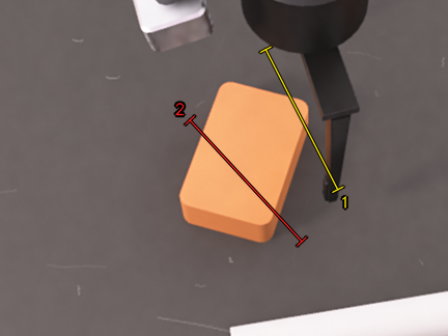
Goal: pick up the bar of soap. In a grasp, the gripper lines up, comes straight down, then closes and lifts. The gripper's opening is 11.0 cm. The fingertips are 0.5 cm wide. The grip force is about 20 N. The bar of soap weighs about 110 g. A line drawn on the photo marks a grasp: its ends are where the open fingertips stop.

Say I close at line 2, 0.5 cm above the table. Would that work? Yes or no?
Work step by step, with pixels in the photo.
Open fingertips: (189, 120) and (301, 241)
Way in: clear.
The fingers overlap it by 2.1 cm from their tips.
Width at the pads: 7.2 cm
Once gripped, the pads press on it about 25° from head-on.
Weight: about 110 g
Center of mass: (245, 161), 0.7 cm horizontally from the middle of where it's gripped
The pads can hold that.
Answer: Yes
